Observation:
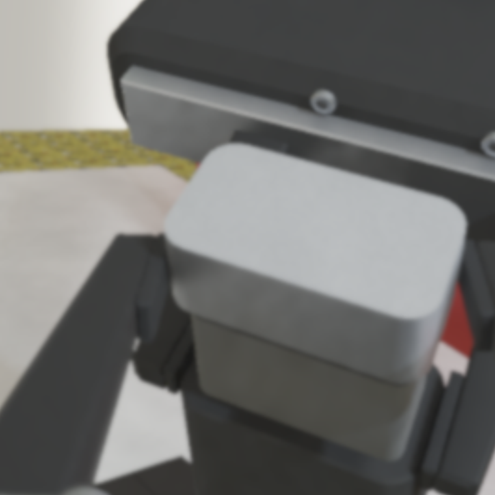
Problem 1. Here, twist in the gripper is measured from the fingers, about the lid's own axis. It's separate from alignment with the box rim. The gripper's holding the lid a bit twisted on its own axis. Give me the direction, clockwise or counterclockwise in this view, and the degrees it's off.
Clockwise, 19.8°

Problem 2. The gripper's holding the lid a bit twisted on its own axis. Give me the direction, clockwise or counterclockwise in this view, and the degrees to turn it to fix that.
Counterclockwise, 19.8°
